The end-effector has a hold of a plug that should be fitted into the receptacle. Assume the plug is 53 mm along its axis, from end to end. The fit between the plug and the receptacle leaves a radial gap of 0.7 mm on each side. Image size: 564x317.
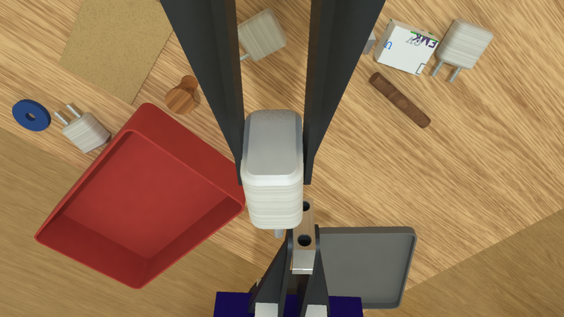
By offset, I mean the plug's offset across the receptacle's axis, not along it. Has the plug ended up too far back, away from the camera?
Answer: No
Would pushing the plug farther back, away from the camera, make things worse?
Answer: No
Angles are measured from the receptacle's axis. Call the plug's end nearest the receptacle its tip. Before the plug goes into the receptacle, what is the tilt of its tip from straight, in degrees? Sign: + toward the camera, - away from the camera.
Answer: -6°
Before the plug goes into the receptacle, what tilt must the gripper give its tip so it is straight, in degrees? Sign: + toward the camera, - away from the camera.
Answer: +6°
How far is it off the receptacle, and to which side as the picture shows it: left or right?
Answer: 11.8 mm to the left
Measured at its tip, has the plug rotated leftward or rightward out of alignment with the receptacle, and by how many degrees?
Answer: Rightward, 2°
